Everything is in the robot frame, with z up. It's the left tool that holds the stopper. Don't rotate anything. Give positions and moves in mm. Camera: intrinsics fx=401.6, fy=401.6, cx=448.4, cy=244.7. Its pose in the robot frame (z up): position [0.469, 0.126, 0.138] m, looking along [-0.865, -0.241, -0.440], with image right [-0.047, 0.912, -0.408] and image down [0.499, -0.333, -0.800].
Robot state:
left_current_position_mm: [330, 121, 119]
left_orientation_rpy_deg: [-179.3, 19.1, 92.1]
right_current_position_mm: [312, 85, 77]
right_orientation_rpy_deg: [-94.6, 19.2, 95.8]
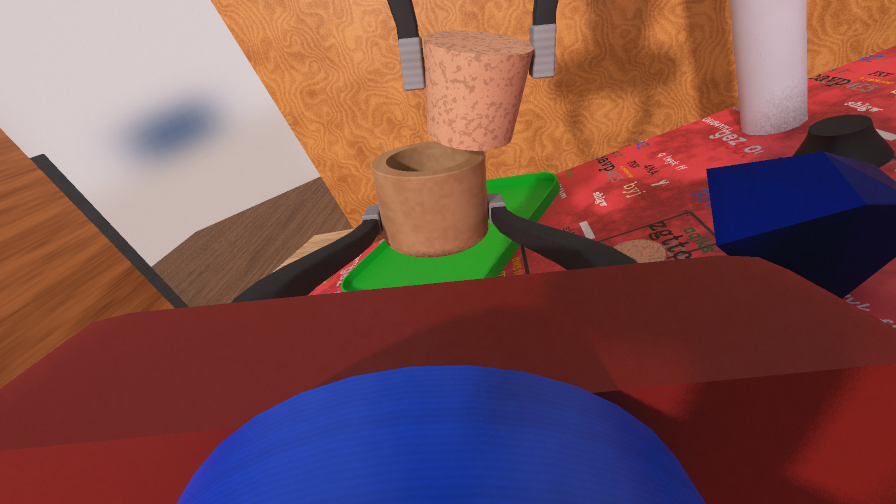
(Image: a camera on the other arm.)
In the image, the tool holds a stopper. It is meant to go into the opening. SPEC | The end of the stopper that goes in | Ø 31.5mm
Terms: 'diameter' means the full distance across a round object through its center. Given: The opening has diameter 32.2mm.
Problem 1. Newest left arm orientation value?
[-179.3, 19.1, 92.1]

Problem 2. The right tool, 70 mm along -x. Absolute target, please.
[242, 85, 77]
